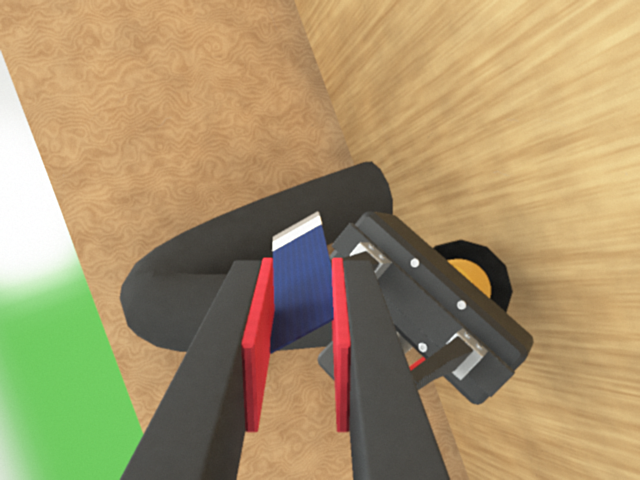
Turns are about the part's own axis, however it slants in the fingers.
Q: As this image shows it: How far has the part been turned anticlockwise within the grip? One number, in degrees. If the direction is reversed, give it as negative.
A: 29.6
